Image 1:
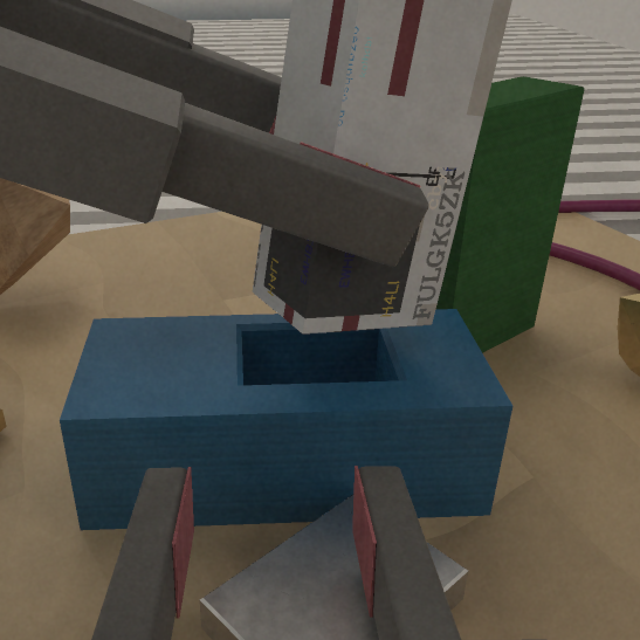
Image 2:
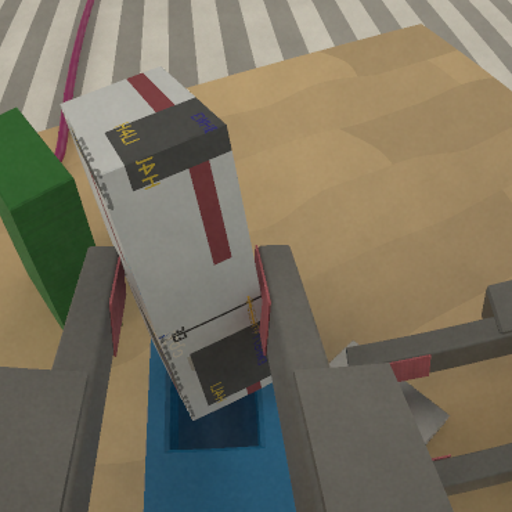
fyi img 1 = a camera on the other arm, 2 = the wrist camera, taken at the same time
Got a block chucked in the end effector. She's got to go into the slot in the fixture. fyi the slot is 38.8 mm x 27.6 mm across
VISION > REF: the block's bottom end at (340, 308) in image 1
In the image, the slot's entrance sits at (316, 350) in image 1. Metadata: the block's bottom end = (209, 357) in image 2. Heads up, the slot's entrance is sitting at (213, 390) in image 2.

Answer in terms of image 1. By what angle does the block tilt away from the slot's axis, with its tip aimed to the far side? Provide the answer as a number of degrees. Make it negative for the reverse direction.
-8

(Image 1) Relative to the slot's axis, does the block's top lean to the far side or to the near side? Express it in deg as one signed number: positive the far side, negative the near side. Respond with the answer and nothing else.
8

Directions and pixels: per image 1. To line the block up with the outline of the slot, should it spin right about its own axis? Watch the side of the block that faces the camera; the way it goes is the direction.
no

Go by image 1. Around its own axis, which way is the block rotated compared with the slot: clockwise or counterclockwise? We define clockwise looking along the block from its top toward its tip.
counterclockwise

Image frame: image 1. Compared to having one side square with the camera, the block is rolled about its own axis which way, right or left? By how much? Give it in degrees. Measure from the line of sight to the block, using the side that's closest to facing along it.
right, 36°

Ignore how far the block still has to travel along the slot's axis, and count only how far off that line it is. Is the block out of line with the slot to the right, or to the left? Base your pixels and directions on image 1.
right

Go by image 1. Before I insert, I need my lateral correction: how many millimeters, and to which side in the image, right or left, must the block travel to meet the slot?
6 mm, left

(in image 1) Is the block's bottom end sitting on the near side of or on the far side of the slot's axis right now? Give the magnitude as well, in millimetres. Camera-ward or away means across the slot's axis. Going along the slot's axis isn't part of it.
far side, 1 mm

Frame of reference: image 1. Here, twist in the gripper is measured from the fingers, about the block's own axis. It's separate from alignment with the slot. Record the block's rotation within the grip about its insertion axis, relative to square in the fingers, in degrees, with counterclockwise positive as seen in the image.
+22°

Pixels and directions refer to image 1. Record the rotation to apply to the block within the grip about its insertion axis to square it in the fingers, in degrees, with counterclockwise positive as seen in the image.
-22°
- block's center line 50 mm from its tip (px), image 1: (379, 105)
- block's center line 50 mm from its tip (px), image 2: (171, 237)
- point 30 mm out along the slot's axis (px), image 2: (206, 345)
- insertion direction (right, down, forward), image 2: [0.10, 0.76, 0.64]
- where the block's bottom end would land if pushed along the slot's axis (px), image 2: (211, 374)
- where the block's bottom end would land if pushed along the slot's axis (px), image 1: (338, 349)

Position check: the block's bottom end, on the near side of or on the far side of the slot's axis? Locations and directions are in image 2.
far side

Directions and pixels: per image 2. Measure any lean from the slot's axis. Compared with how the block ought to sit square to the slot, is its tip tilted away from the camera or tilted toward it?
Toward it
